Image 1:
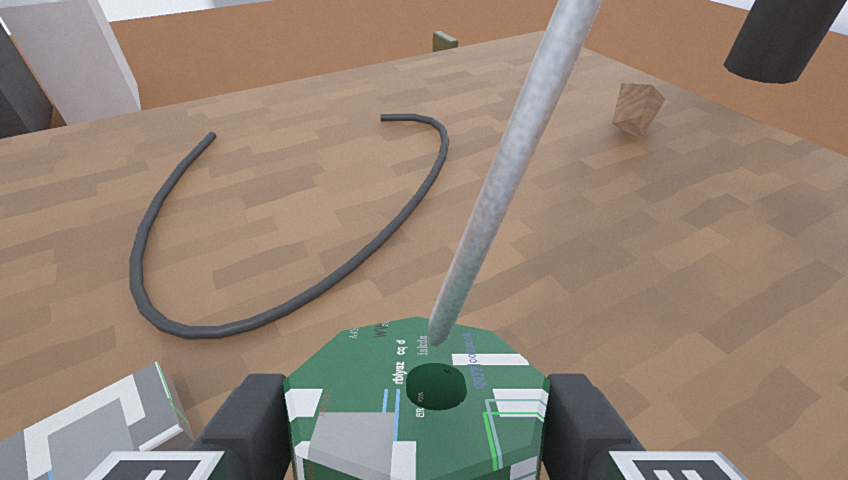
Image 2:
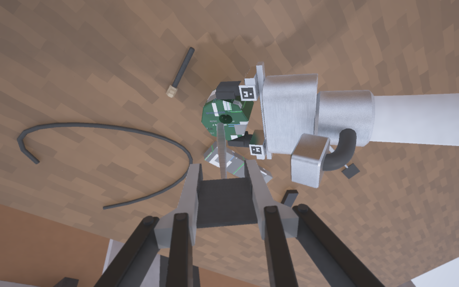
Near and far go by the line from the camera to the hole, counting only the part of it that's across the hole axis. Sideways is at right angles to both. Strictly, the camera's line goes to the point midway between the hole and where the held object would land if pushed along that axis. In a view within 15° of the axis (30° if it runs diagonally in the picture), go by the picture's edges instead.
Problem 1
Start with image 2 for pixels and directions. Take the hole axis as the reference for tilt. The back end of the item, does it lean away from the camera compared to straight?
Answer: No
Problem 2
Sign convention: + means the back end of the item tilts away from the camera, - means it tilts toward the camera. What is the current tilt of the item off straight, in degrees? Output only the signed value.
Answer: -23
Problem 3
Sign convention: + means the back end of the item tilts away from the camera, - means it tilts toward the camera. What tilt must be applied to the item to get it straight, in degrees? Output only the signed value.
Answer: +23
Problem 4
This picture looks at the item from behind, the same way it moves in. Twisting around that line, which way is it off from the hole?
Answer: Clockwise.
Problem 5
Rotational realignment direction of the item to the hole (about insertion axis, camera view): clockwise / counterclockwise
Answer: counterclockwise
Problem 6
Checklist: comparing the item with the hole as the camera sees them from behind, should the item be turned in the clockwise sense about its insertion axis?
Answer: No
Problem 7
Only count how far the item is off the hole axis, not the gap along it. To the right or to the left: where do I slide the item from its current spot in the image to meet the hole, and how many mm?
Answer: To the right, 3.5 mm
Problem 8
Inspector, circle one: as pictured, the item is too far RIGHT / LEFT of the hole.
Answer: Left
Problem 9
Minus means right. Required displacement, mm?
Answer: -3.5 mm
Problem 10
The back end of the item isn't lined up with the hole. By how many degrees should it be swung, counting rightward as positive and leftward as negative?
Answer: -9°
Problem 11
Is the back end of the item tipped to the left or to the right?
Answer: right
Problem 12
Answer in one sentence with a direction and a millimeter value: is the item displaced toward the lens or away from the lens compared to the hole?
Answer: It is displaced 2.4 mm away from the lens.
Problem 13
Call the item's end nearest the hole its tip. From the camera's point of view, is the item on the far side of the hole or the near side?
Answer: The far side
